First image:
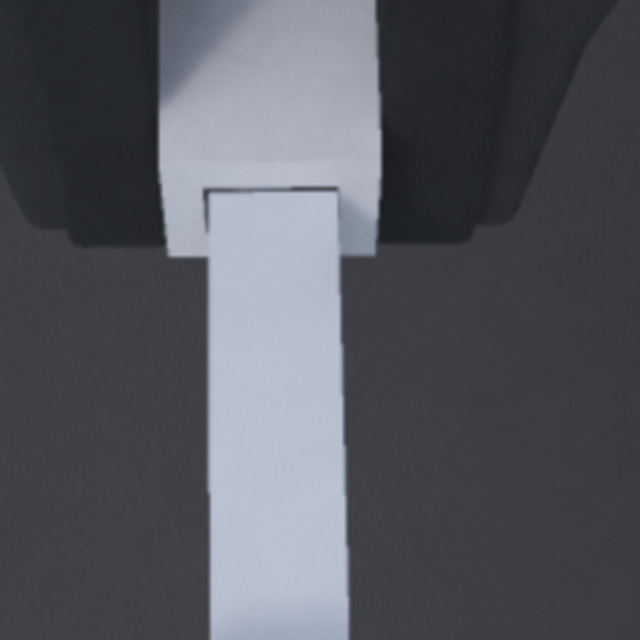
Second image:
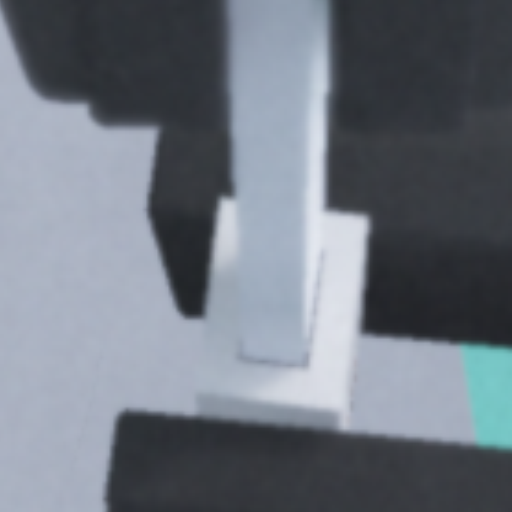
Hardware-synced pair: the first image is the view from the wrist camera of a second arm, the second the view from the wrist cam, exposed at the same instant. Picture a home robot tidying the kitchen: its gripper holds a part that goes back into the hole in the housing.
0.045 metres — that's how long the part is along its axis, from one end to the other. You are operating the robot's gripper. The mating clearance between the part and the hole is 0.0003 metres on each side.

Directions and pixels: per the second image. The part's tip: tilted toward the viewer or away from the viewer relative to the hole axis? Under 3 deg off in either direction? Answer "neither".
neither

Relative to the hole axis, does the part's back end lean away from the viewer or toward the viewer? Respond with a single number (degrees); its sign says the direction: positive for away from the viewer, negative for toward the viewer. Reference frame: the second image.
0

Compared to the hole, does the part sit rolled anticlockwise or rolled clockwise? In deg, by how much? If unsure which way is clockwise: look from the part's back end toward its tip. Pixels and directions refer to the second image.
0 deg
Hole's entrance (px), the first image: (271, 210)
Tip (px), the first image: (273, 212)
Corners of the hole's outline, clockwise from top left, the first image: (202, 187), (339, 186), (337, 232), (205, 233)
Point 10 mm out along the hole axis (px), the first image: (274, 363)
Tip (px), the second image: (281, 304)
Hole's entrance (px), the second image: (281, 303)
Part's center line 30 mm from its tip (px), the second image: (280, 64)
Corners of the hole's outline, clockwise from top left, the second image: (254, 239), (324, 248), (308, 369), (237, 360)
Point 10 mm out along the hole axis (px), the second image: (280, 234)
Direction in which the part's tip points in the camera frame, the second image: [-0.04, 0.18, 0.98]
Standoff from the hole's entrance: 0.2 mm
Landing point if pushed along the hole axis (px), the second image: (281, 305)
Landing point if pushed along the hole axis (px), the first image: (273, 210)

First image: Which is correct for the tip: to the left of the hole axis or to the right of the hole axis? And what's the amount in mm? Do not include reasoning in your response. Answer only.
Right, 0.1 mm
